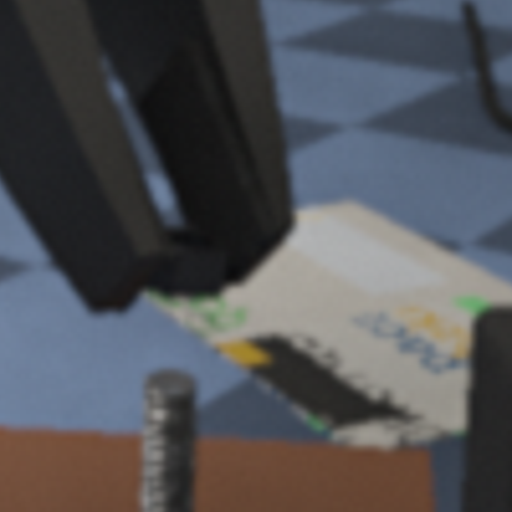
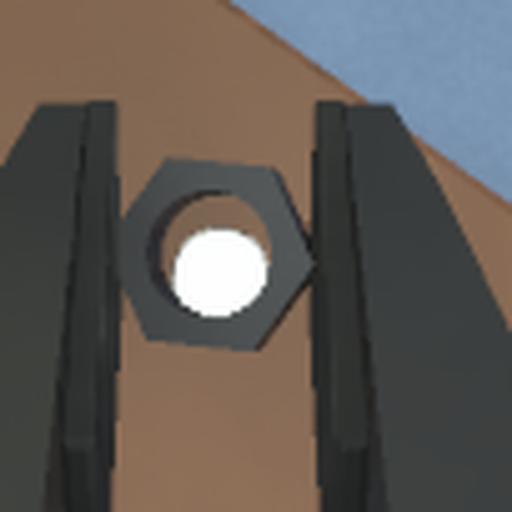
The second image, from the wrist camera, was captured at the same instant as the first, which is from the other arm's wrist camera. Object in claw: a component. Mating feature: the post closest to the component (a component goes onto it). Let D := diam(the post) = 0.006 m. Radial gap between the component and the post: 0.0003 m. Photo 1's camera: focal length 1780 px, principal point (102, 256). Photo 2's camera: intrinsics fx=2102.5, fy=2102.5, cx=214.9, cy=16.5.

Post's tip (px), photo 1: (170, 379)
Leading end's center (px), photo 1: (176, 285)
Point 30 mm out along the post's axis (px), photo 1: (173, 105)
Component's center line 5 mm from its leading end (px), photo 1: (182, 239)
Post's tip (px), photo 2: (220, 276)
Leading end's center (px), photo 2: (221, 255)
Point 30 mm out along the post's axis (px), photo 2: (222, 269)
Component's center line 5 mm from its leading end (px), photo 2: (208, 253)
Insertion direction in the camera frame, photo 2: [0.00, 0.13, 0.99]
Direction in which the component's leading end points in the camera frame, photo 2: [0.14, 0.13, 0.98]
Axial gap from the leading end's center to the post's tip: 11 mm
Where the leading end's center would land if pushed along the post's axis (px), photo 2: (221, 259)
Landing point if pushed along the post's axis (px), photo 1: (175, 383)
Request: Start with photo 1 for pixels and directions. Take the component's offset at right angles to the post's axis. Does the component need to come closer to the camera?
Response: No.
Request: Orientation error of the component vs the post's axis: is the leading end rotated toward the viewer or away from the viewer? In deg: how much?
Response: Toward, 4 degrees
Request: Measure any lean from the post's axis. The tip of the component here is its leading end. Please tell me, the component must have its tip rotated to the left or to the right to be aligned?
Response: To the right.
